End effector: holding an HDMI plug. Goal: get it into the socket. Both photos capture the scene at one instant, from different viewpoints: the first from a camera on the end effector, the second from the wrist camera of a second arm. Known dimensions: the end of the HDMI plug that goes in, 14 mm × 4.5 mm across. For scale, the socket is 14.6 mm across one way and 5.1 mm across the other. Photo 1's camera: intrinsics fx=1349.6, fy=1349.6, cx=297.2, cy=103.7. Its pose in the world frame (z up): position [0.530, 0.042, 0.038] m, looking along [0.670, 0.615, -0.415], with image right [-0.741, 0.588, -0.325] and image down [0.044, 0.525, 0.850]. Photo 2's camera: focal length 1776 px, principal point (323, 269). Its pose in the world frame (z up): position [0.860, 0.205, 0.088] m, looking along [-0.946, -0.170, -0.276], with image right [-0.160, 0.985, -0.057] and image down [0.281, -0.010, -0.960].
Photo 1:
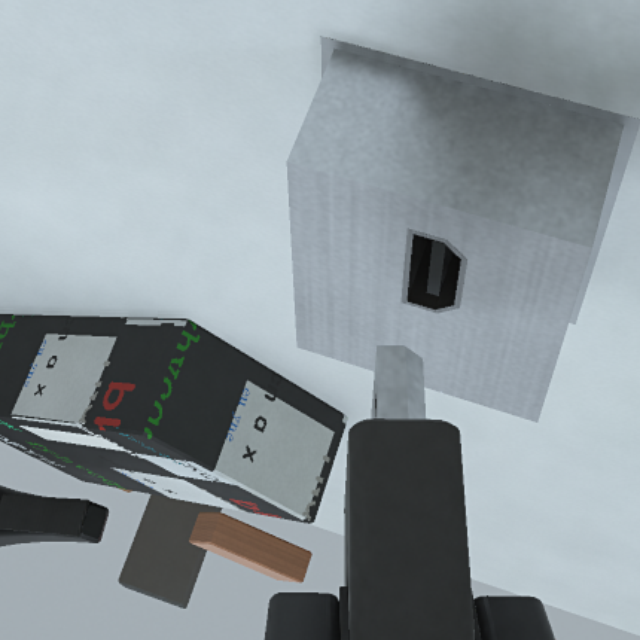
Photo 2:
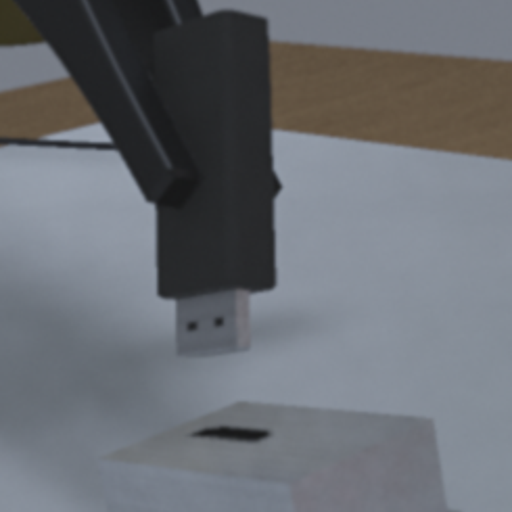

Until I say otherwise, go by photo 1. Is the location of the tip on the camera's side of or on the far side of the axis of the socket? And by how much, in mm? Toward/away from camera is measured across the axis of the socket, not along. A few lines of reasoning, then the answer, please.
Photo 1: tip at (396, 383), socket at (433, 275)
Photo 2: tip at (217, 353), socket at (233, 433)
Let g be the gap along the axis, d the offset away from photo 1's camera, and s the offset to the right in photo 1
s ≈ -0.2 mm
In photo 1 it looks 11.1 mm out along the axis: 0.88 g + 0.47 d = 11.1
In photo 2 it looks 12.3 mm out along the axis: 0.97 g - 0.21 d + 0.15 s = 12.3
Solving: g = 12.7 mm, d = -0.1 mm
Final answer: Camera's side, 0.1 mm

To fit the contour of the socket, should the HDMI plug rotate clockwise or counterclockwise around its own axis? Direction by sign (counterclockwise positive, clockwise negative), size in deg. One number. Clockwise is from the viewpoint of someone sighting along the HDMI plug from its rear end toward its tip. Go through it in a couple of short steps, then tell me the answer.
Across its tip, its midline runs from (373, 382) to (419, 383)
Matched to the socket, that would run from (373, 382) to (419, 383)
So it's rolled about 0°
Final answer: 0

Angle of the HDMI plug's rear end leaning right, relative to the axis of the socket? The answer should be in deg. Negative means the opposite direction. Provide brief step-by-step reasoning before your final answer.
Tip at (396, 383)
20 mm back along its center line: (403, 581)
If it were straight, that would be at (331, 579)
The difference has a component of 68.5 px right
At about 11.37 px/mm, that's 68.5 / 11.37 = 6.0 mm
Its rear end leans asin(6.0 / 20) = 17° that way, so its tip points left
Final answer: 17

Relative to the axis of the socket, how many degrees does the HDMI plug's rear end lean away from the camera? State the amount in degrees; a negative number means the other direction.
-10
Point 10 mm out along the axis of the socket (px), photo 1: (405, 360)
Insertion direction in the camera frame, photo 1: [0.33, -0.77, 0.54]
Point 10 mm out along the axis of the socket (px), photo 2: (222, 370)
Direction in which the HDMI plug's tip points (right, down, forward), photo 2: [0.03, 0.99, -0.15]
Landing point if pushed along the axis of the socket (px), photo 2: (232, 434)
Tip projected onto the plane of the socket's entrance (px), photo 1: (432, 274)
